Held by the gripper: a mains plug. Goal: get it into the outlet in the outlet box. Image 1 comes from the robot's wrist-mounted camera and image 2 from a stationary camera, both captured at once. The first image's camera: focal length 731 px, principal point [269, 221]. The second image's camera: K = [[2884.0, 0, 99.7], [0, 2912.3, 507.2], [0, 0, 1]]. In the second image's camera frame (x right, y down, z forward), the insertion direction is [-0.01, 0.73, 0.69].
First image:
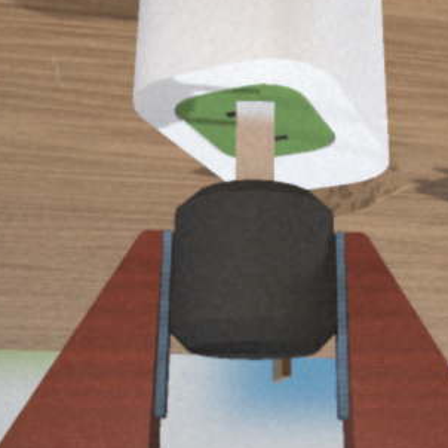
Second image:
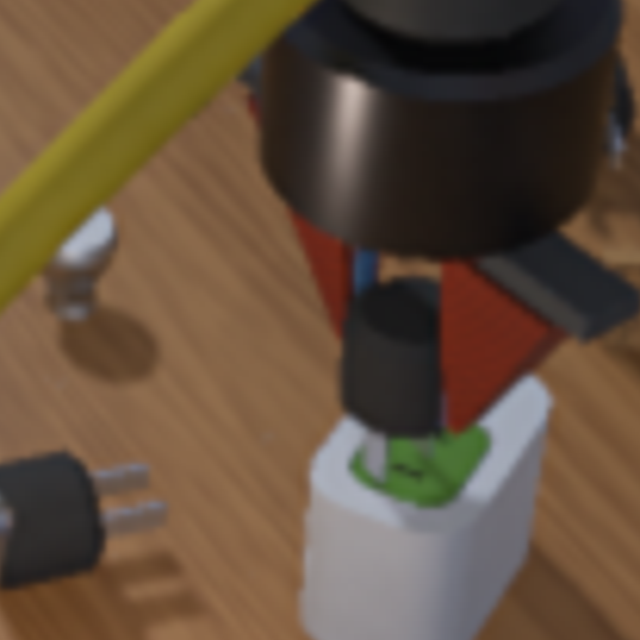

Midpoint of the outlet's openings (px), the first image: [258, 126]
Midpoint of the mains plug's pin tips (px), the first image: [255, 118]
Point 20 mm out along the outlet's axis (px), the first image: [257, 229]
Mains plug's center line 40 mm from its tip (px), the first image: [252, 347]
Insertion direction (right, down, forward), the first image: [0.00, -0.95, 0.31]
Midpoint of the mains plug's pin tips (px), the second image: [397, 462]
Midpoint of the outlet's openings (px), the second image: [421, 453]
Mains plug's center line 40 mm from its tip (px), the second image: [413, 311]
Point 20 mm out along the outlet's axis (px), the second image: [429, 380]
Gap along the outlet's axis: 1.7 mm
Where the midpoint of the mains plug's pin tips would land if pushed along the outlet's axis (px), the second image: [397, 468]
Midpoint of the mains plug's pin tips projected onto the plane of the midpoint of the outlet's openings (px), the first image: [255, 109]
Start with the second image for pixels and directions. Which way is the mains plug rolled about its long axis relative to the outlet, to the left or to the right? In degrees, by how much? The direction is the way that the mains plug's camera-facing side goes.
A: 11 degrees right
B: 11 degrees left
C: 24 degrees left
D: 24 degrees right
C
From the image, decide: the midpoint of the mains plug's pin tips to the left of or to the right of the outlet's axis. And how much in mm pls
Left, 4.6 mm
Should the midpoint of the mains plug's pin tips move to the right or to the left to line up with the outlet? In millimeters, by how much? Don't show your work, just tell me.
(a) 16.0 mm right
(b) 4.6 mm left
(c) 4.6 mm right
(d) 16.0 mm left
c
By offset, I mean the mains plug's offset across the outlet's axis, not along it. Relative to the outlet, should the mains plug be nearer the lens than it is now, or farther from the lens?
Farther
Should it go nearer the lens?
No
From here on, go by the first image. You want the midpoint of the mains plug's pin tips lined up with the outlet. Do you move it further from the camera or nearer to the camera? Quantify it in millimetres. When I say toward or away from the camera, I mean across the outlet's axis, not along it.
Further, 7.0 mm
